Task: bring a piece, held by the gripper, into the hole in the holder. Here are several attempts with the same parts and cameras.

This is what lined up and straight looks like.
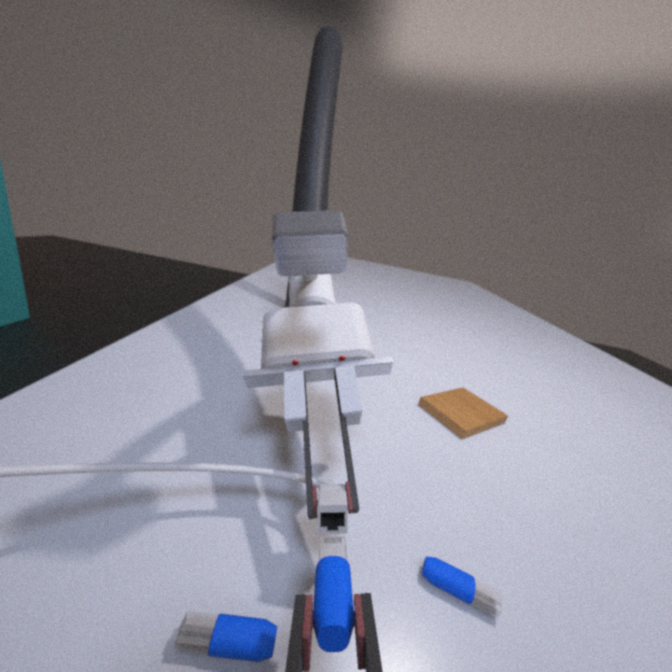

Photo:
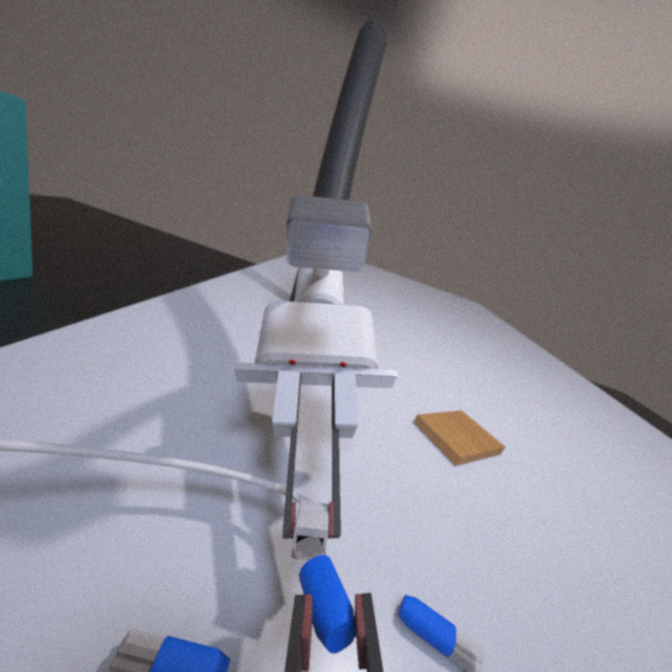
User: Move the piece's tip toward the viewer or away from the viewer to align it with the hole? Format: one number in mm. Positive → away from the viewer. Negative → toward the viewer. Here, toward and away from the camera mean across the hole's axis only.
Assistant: +2
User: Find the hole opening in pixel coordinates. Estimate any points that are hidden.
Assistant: [309, 544]
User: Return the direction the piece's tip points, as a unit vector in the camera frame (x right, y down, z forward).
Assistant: [-0.35, -0.04, 0.94]

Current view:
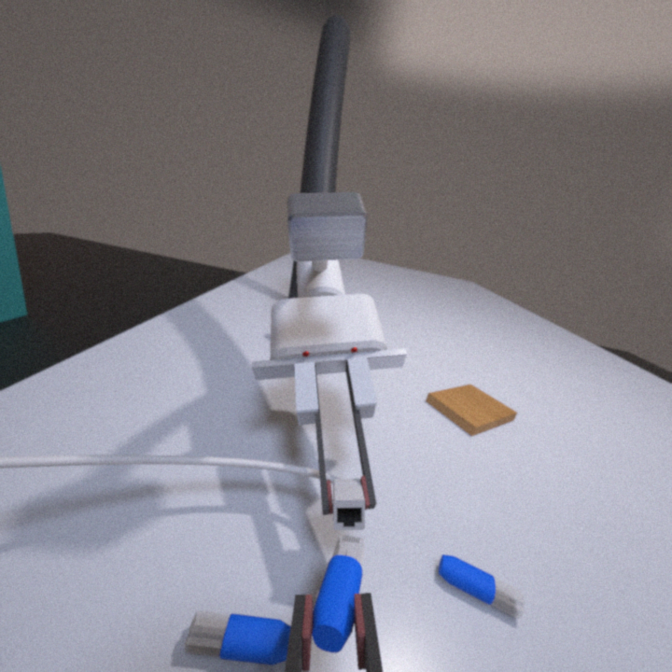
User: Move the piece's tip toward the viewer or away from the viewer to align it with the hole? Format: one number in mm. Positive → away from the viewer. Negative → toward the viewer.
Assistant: -6
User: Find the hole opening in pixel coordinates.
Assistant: [349, 515]
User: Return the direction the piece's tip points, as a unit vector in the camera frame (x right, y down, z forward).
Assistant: [0.23, -0.04, 0.97]

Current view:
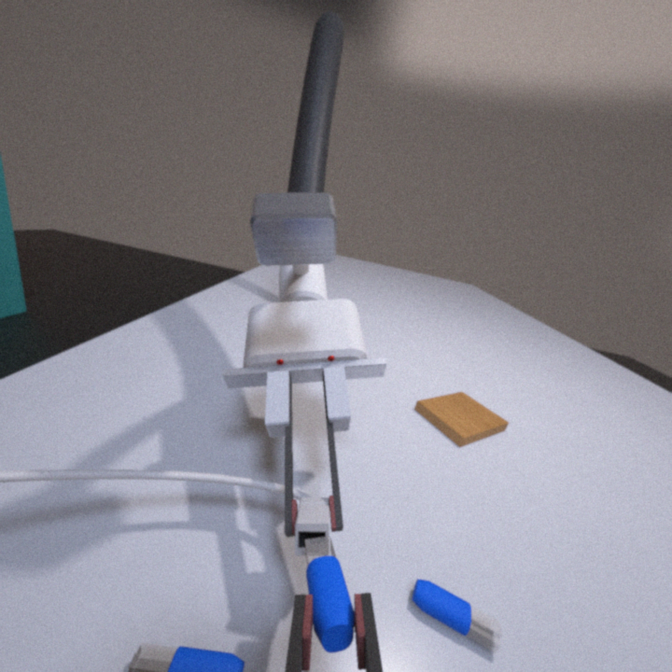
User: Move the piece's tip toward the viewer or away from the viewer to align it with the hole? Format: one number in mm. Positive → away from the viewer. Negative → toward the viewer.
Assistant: -1
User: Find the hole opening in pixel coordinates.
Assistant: [312, 539]
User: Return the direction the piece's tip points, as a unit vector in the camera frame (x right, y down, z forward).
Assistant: [-0.21, -0.02, 0.98]

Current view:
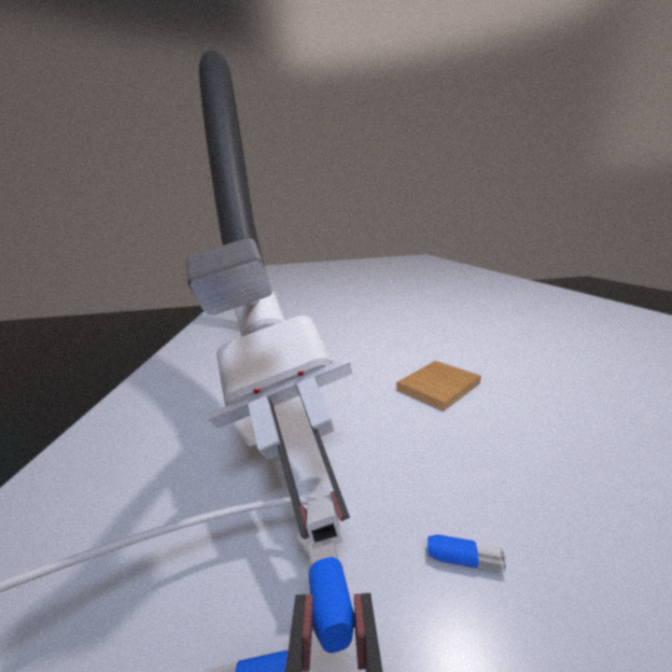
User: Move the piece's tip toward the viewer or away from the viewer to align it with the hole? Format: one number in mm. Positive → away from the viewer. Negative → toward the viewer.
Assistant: +7
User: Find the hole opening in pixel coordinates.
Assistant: [324, 533]
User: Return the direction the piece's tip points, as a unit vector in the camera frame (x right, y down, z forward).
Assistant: [-0.16, 0.03, 0.99]

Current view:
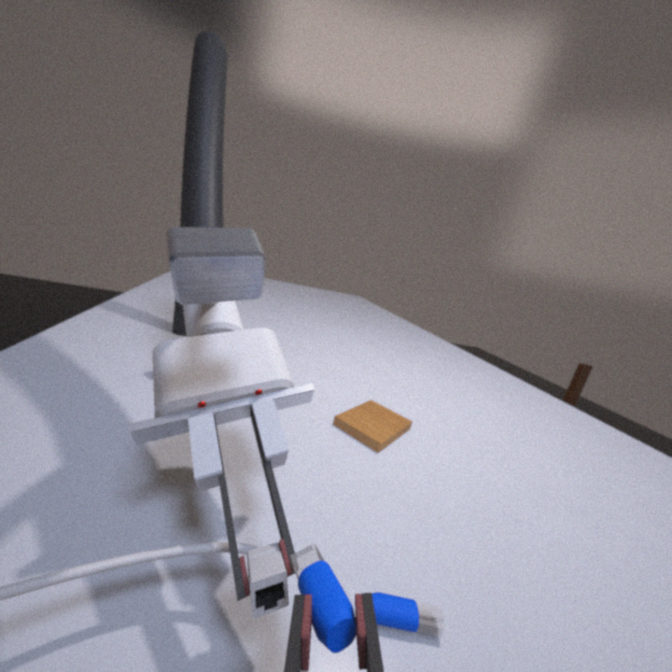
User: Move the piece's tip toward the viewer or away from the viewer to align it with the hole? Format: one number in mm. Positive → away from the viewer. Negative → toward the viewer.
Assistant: +8
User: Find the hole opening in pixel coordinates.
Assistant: [270, 594]
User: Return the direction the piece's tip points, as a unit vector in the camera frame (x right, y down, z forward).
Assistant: [-0.37, 0.08, 0.92]

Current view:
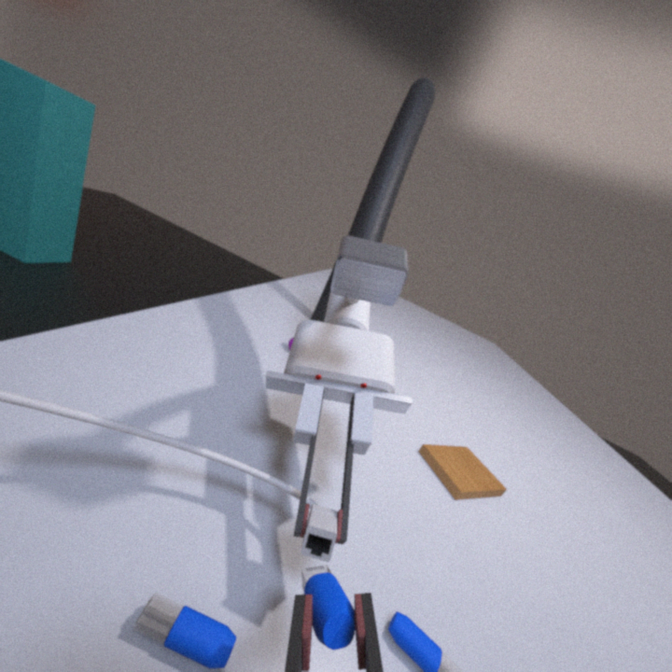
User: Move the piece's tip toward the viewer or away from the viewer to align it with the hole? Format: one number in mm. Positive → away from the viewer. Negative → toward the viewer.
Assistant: -2
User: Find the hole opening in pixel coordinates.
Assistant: [318, 543]
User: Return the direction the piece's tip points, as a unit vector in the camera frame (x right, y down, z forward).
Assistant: [-0.24, 0.31, 0.92]

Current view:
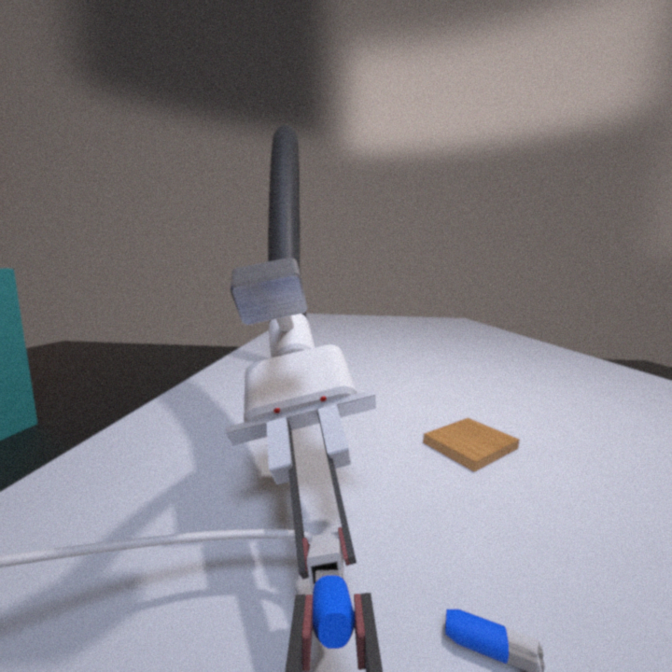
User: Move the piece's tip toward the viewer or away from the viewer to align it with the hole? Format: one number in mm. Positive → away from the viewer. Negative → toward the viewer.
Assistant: +1
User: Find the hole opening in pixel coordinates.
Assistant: [325, 572]
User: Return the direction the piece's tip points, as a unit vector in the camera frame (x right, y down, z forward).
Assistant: [-0.07, 0.37, 0.93]
